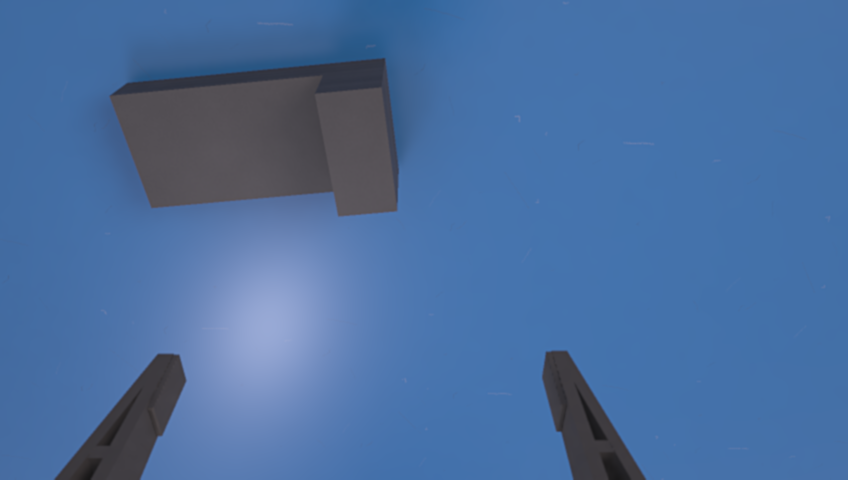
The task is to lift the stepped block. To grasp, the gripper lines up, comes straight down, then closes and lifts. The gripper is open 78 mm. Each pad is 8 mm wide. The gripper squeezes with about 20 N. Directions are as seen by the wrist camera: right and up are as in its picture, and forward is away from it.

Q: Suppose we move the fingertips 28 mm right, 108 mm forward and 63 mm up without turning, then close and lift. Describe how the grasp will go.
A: A finger hits the stepped block on the way in.
